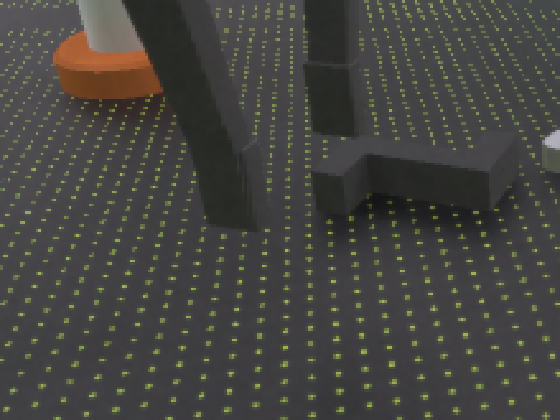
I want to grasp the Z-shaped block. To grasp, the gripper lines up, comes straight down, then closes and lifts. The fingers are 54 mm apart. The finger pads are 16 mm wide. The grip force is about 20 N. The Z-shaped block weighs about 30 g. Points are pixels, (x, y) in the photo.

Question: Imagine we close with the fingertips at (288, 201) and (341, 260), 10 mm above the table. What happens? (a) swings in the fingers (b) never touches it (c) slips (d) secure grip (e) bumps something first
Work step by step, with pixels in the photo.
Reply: Way in: clear.
Between the pads: nothing. They close 6 mm to the side of it.
Answer: b
